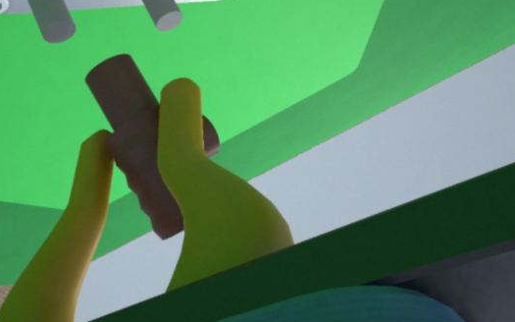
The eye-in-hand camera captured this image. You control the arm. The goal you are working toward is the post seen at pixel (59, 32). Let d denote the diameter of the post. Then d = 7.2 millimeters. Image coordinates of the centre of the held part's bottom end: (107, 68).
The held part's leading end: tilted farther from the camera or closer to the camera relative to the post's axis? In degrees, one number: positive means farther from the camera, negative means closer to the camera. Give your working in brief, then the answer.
If it were straight, the held part would be seen about 60° from end-on
It's seen about 71° from end-on
Its tail end leans 71 - 60 = 11° farther from the camera, so its leading end points closer to the camera
Answer: -11
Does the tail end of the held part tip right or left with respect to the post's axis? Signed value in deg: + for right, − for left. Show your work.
Leading end at (107, 68)
20 mm back along its center line: (153, 145)
If it were straight, that would be at (143, 145)
The difference has a component of 9.5 px right
At about 4.73 px/mm, that's 9.5 / 4.73 = 2.0 mm
Its tail end leans asin(2.0 / 20) = 6° that way, so its leading end points left
Answer: 6
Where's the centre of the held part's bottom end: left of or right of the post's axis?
Right
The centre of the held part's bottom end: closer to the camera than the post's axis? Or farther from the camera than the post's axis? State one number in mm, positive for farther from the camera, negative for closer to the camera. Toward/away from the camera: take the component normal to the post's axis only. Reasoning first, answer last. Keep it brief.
Leading end at (107, 68), post at (59, 32)
Gap along the axis ≈ 7.8 mm
Pushed straight on, it lands at (95, 40)
Its miss has a component of 21.5 px farther from the camera
Scale that way ≈ 2.74 px/mm
Offset = 21.5 / 2.74 = 7.8 mm
Answer: 7.8
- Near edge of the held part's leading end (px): (105, 59)
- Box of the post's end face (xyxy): [42, 20, 76, 43]
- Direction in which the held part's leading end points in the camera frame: [-0.51, -0.85, 0.13]
